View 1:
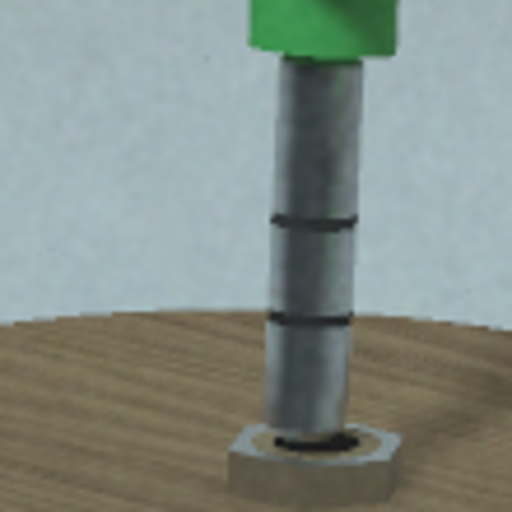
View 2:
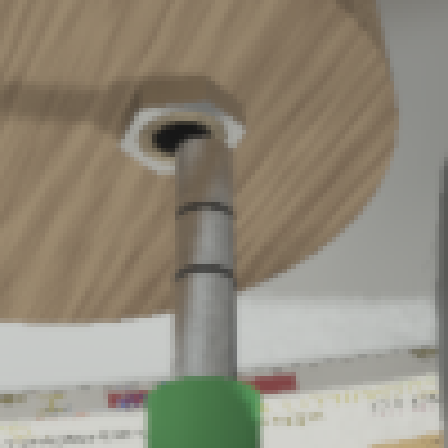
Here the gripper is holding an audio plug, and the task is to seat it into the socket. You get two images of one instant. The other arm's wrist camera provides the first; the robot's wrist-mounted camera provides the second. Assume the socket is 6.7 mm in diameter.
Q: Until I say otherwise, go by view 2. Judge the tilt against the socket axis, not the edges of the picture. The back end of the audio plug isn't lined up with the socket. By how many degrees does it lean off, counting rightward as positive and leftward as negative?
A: -4°

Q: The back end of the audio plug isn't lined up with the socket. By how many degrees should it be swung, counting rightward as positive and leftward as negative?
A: +4°
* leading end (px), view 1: x=304, y=435
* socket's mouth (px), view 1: x=316, y=442
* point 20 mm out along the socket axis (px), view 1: x=322, y=192
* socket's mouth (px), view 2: x=182, y=138
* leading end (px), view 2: x=204, y=147
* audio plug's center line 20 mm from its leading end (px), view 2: x=204, y=309
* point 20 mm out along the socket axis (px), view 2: x=193, y=299
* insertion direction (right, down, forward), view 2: [-0.02, -0.71, 0.71]
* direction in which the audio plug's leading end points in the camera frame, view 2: [0.04, -0.71, 0.71]
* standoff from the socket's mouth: 1.2 mm
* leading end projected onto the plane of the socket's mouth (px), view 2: x=204, y=138
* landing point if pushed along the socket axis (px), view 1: x=303, y=450
